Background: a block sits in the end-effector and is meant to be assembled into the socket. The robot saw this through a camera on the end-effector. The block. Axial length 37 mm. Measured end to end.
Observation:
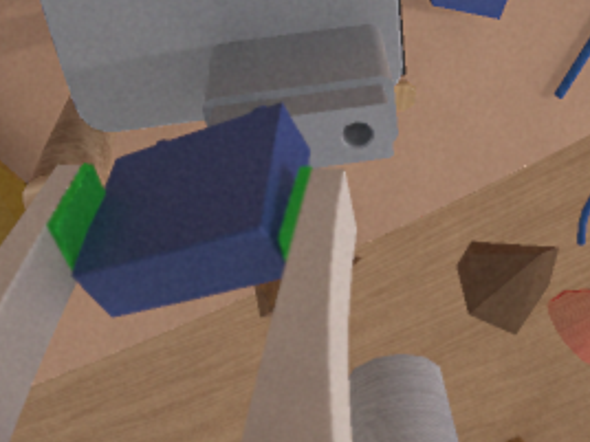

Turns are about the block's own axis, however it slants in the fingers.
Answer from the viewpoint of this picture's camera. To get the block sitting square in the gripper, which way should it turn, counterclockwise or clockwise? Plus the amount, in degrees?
15° clockwise

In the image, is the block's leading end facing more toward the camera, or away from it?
Away
